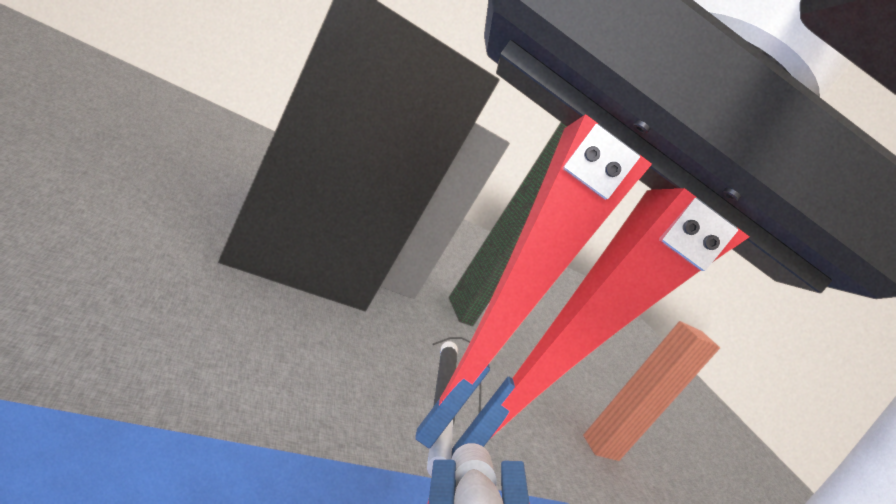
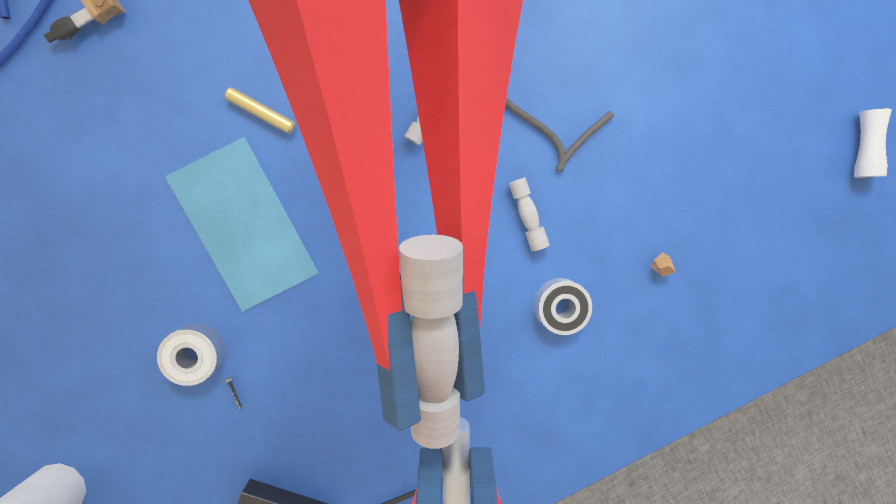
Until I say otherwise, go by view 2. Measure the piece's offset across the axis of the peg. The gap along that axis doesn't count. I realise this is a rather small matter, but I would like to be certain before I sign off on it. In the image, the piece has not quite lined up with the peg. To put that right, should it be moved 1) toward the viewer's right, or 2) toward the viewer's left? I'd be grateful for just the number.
1

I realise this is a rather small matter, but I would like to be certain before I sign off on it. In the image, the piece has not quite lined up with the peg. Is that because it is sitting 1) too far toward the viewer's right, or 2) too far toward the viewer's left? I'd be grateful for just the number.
2

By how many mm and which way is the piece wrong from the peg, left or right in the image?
5.8 mm left

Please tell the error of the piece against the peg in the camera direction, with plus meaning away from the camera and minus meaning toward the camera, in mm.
-10.9 mm

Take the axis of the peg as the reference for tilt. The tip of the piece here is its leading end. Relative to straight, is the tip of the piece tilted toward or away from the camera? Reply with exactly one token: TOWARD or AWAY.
AWAY
